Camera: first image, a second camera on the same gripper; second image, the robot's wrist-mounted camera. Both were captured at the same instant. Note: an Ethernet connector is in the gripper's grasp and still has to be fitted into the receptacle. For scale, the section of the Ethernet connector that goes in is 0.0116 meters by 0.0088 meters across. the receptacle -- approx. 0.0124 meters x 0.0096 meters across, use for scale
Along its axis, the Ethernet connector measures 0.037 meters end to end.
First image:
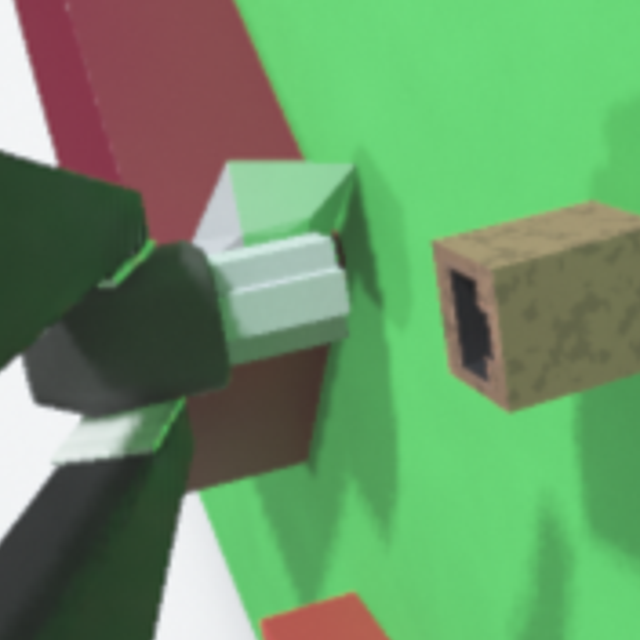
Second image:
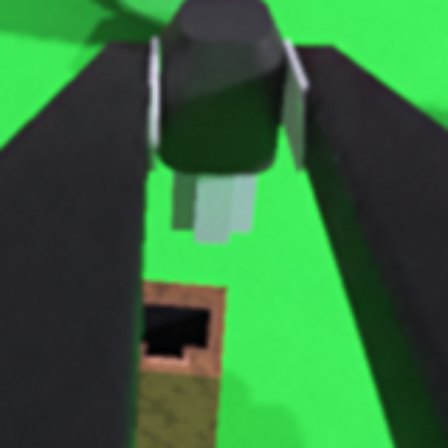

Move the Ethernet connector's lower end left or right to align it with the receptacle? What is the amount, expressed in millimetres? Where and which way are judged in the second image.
5.5 mm left
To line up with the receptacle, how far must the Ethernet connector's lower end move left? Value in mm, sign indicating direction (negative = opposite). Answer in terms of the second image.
5.5
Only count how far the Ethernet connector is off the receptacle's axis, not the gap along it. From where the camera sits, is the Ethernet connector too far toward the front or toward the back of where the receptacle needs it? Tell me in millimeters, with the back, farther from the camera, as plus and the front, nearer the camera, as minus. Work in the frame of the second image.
+11.1 mm
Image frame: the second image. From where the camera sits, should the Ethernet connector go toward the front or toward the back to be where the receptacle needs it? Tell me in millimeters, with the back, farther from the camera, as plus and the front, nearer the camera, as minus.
-11.1 mm
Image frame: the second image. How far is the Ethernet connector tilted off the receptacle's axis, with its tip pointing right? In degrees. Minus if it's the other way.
-1
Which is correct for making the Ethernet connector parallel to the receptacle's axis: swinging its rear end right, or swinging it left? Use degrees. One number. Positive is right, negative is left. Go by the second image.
-1
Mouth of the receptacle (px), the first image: [468, 324]
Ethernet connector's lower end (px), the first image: [332, 284]
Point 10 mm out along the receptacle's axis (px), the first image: [386, 346]
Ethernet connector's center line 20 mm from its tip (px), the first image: [165, 321]
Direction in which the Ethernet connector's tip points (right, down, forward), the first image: [0.91, -0.16, 0.38]
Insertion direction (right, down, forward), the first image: [0.91, -0.18, 0.37]
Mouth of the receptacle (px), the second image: [167, 324]
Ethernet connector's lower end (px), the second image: [210, 215]
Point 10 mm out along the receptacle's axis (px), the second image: [168, 279]
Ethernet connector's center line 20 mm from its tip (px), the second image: [218, 114]
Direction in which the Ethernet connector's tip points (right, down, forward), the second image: [-0.03, 0.78, 0.62]
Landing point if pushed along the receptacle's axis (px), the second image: [206, 267]
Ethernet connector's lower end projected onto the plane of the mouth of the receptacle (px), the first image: [423, 262]
